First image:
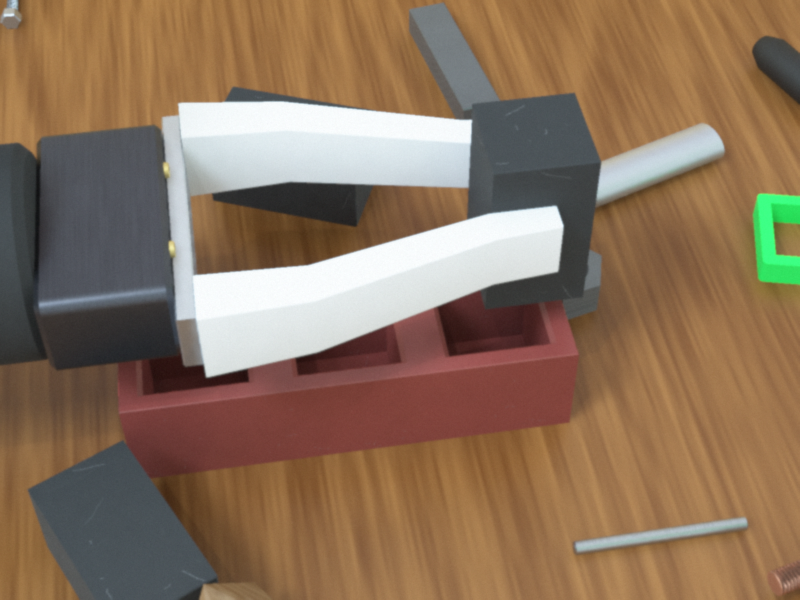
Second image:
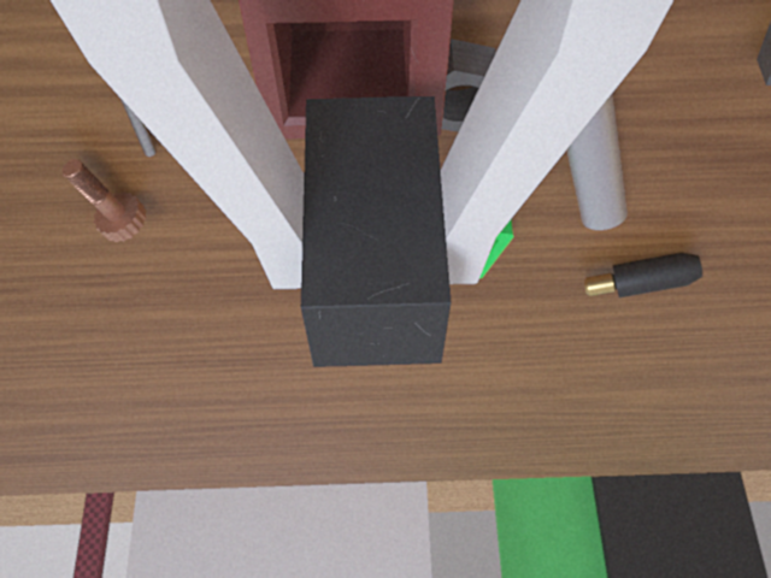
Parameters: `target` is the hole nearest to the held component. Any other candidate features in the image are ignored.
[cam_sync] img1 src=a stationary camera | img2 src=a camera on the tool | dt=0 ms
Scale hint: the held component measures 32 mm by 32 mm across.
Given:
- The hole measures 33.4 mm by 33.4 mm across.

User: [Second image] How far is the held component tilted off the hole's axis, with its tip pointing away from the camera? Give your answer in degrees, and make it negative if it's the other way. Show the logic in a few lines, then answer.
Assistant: Tip at (371, 138)
50 mm back along its center line: (375, 304)
If it were straight, that would be at (375, 304)
The difference has a component of 0.0 px farther from the camera
At about 1.99 px/mm, that's 0.0 / 1.99 = 0.0 mm
Its back end leans asin(0.0 / 50) = 0° that way
=> 0
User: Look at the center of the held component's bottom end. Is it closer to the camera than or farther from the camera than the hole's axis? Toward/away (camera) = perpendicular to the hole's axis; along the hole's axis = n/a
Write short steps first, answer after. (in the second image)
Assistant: The second image: tip at (371, 138), hole at (345, 76)
The first image: tip at (523, 268), hole at (489, 308)
Let g be the gap along the axis, d the offset away from the second image's camera, and s the offset to the right in the second image
s ≈ 6.5 mm
In the second image it looks 15.9 mm out along the axis: 0.71 g + 0.7 d - 0.02 s = 15.9
In the first image it looks 10.0 mm across the axis (right is positive): 0.97 d - 0.23 s = 10.0
Solving: g = 10.9 mm, d = 11.9 mm
=> farther
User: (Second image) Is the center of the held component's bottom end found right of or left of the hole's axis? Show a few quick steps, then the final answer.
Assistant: Tip at (371, 138), hole at (345, 76)
Gap along the axis ≈ 10.8 mm
Pushed straight in, it lands at (370, 108)
Its miss has a component of 24.4 px right
Scale that way ≈ 3.75 px/mm
Offset = 24.4 / 3.75 = 6.5 mm
=> right
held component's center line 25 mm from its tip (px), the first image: (528, 213)
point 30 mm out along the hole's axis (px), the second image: (346, 168)
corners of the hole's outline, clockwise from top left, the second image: (272, 27), (411, 24), (408, 118), (288, 121)
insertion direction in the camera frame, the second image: [-0.03, -0.87, 0.49]
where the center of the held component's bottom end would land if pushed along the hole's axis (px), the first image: (521, 290)
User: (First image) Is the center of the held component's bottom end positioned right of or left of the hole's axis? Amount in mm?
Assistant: 9.9 mm right
